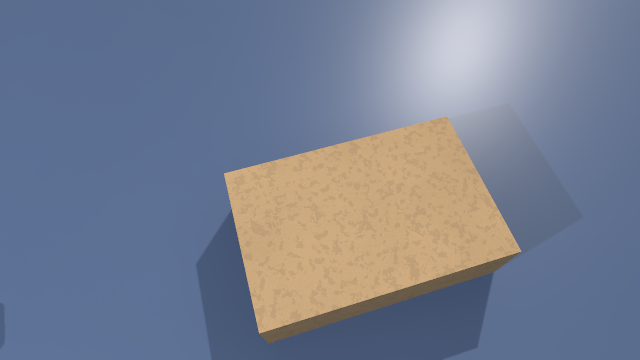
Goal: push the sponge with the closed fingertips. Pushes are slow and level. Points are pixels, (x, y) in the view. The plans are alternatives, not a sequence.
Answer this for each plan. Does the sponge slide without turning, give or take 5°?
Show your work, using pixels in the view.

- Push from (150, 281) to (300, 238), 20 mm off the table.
Center of mass: (362, 224)
Looking along the push, its line passes 1 mm right of the center of mass.
That leaves almost no lever to turn it.
Answer: Yes.

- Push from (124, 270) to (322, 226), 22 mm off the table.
Center of mass: (362, 224)
The line of the push goes through the center of mass.
That leaves almost no lever to turn it.
Answer: Yes.

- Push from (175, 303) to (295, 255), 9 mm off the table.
Center of mass: (362, 224)
The line of the push goes through the center of mass.
That leaves almost no lever to turn it.
Answer: Yes.

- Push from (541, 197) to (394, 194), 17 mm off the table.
Center of mass: (362, 224)
Looking along the push, its line passes 13 mm right of the center of mass.
Pushing on the right turns it counterclockwise.
Answer: No.

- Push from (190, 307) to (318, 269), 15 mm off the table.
Center of mass: (362, 224)
Looking along the push, its line passes 14 mm right of the center of mass.
Pushing on the right turns it counterclockwise.
Answer: No.
